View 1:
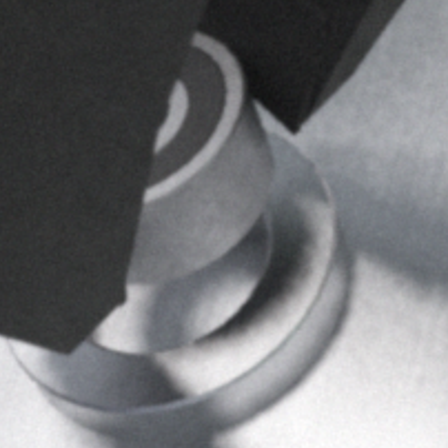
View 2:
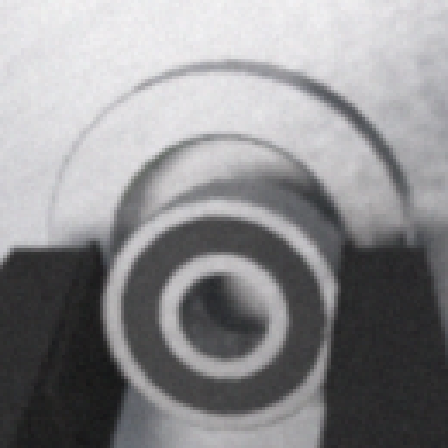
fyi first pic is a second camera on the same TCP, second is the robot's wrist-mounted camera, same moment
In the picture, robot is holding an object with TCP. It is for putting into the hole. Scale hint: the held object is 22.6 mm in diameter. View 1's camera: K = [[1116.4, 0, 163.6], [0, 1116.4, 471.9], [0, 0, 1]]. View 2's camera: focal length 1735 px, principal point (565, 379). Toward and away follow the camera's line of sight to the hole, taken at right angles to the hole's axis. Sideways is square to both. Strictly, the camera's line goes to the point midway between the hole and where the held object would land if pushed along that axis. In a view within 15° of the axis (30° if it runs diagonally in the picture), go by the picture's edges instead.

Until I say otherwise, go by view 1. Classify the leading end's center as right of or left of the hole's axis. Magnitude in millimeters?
right, 3.2 mm
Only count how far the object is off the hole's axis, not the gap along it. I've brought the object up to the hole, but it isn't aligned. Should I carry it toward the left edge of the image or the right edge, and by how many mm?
The left edge, 3.2 mm
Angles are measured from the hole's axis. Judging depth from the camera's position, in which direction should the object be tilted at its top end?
Toward the camera's position
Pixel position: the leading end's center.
(162, 191)
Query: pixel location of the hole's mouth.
(159, 255)
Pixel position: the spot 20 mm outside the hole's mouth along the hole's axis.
(89, 122)
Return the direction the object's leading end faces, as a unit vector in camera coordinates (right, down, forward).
[0.33, 0.46, 0.82]
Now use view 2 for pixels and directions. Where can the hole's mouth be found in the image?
(229, 252)
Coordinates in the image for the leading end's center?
(242, 291)
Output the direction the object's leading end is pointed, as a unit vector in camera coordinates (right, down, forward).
[0.00, -0.28, 0.96]
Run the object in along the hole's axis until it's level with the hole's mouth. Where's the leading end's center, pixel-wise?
(257, 269)
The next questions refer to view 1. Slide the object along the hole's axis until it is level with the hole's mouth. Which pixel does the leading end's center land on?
(188, 245)
